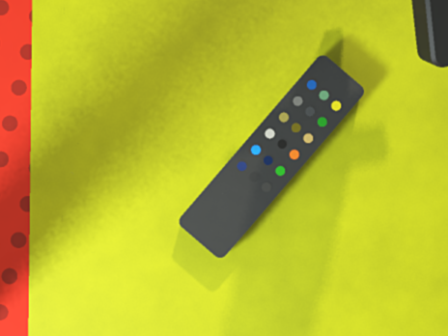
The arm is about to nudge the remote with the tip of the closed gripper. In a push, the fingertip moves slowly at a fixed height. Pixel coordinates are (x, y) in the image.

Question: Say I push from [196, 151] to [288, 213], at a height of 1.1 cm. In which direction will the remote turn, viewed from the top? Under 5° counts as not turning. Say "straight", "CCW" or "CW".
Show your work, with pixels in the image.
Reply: In the image, it goes mostly right.
The center of mass is at [271, 157].
The push's line passes below the center of mass.
Pushing right, below the center of mass, turns it counterclockwise.
Answer: CCW
